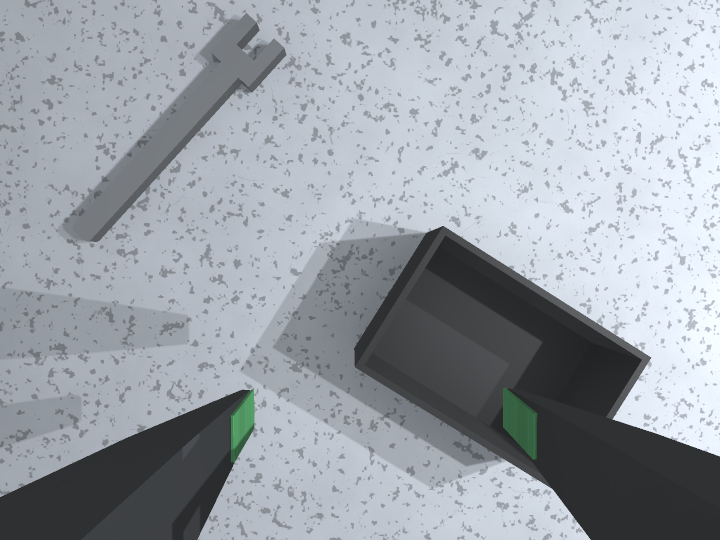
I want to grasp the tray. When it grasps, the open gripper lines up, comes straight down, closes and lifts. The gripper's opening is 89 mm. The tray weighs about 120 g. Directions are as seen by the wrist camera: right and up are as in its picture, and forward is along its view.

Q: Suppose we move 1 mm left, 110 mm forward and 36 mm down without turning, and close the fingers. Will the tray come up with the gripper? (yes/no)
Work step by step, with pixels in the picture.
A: Open fingertips: (299, 404) and (439, 403)
Their height above the table: 29 mm
Way in: a finger hits the tray at (448, 416).
Answer: no
